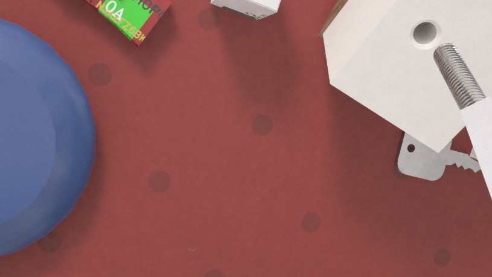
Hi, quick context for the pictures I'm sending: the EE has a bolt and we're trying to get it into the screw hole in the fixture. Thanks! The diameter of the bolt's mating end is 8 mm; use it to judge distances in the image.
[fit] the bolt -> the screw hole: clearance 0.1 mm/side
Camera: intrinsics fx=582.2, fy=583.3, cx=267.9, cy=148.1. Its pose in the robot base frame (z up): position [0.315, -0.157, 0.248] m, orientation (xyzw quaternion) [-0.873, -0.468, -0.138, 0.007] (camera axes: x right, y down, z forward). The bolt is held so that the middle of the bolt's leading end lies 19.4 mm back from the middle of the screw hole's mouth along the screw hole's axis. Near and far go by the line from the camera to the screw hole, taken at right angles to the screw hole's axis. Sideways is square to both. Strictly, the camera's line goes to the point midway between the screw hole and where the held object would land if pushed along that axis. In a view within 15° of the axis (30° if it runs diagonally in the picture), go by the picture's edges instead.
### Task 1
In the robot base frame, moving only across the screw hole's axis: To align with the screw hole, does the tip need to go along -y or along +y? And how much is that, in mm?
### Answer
2.1 mm -y

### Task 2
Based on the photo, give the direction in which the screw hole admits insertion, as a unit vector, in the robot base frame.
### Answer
[-0.22, 0.44, -0.87]

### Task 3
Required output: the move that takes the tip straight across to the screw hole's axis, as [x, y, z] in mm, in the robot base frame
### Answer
[-0.1, -2.1, -1.0]

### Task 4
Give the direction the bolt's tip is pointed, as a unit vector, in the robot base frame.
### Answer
[-0.35, 0.43, -0.83]

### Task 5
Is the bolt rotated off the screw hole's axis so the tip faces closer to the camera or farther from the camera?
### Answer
closer

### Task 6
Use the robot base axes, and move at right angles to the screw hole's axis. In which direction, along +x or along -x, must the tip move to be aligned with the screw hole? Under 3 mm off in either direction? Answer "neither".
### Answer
neither
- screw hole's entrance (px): (425, 34)
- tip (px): (444, 53)
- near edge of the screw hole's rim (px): (420, 25)
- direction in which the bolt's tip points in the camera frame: [-0.04, -0.63, 0.78]
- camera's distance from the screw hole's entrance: 21.4 cm
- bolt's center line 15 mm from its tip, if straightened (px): (456, 72)
